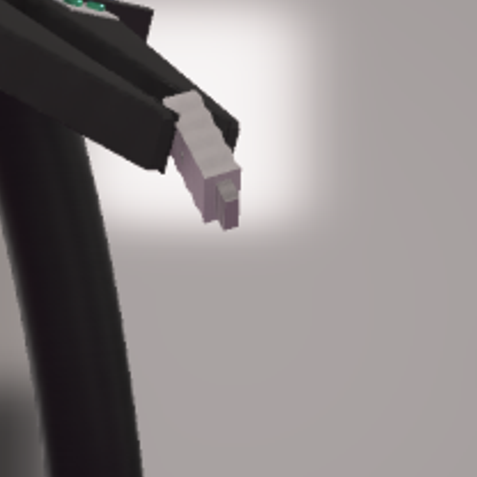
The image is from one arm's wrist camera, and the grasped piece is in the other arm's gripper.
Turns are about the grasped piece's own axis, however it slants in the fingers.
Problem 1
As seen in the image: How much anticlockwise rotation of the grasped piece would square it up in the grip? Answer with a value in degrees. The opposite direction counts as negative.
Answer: -28
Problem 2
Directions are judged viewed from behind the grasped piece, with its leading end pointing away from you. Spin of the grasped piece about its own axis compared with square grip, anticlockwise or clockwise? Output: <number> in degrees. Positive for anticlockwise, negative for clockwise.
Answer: -28
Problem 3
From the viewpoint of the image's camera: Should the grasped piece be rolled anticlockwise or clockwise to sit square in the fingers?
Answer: Clockwise
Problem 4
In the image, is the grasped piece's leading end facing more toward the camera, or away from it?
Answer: Toward
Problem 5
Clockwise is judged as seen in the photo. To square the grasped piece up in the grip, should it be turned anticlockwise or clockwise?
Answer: Clockwise
